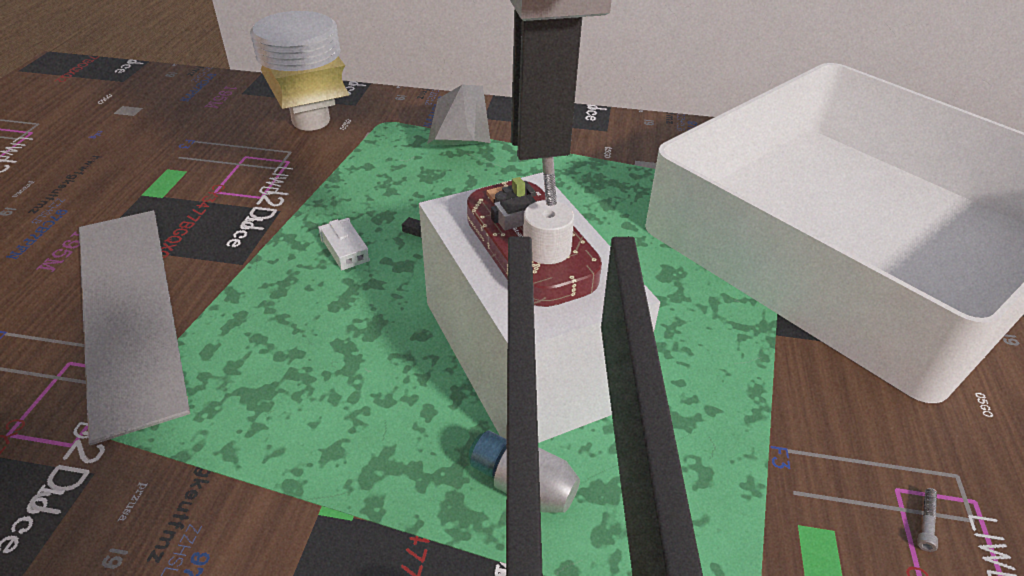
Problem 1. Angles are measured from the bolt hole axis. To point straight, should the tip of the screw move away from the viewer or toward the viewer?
away

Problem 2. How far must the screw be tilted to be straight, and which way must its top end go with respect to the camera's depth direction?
6 degrees, top end toward the camera

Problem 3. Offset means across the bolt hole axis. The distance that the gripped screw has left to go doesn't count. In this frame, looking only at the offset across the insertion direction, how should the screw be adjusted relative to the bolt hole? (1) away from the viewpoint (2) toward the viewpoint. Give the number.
1

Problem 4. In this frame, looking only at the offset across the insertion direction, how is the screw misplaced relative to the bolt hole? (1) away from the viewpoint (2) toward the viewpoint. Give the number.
2

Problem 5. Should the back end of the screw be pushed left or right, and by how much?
Right, 7°
